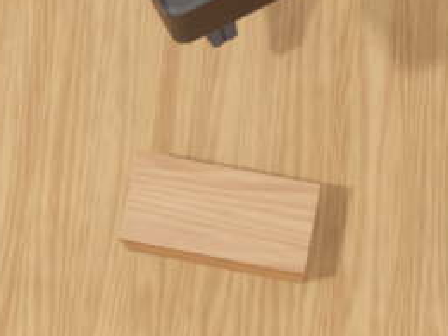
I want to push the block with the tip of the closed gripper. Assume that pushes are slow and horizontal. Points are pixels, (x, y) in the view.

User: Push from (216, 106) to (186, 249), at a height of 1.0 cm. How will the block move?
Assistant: It slides, and turns counterclockwise by about 45° (seen from above).
